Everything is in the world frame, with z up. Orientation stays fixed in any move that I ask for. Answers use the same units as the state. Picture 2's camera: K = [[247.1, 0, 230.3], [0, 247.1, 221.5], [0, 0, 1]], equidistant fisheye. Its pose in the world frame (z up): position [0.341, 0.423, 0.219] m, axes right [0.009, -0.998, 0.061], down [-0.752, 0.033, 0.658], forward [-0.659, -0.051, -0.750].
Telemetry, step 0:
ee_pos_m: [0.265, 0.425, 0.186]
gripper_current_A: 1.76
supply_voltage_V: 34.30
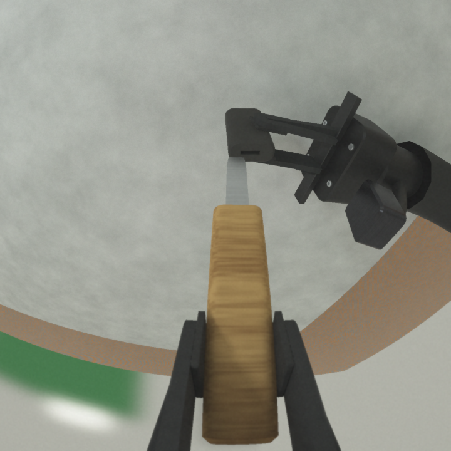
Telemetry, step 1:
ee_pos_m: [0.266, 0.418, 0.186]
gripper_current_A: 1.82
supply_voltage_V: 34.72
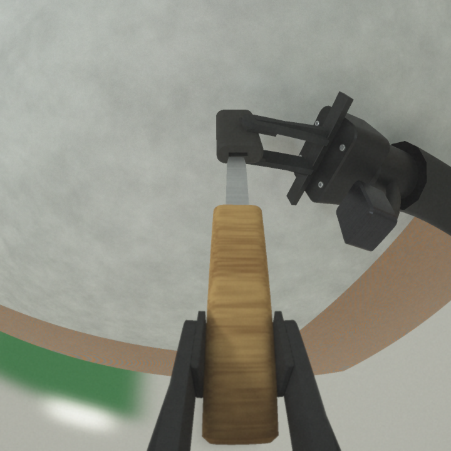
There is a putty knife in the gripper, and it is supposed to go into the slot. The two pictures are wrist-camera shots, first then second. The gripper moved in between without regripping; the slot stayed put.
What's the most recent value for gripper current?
1.82 A
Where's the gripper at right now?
[0.266, 0.418, 0.186]
